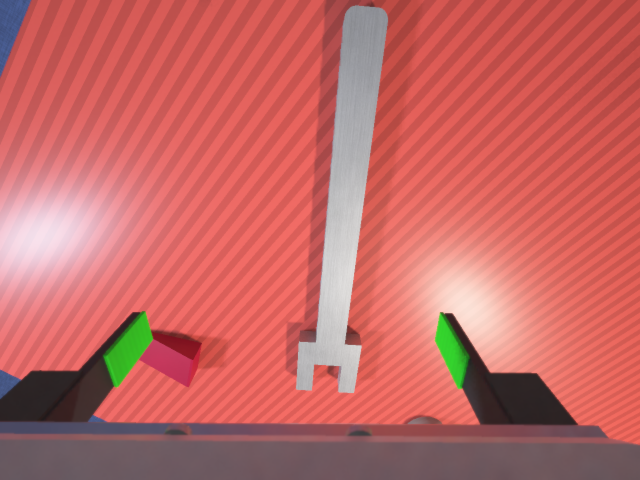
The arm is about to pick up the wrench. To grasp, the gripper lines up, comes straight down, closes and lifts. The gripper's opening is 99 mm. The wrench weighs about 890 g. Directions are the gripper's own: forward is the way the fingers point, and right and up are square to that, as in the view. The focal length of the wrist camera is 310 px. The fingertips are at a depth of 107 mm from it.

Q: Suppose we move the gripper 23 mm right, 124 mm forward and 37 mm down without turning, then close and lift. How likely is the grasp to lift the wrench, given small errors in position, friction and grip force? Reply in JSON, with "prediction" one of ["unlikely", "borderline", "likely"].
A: {"prediction": "likely"}

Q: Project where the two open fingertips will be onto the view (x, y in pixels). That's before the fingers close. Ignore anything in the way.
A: [274, 259] and [404, 259]
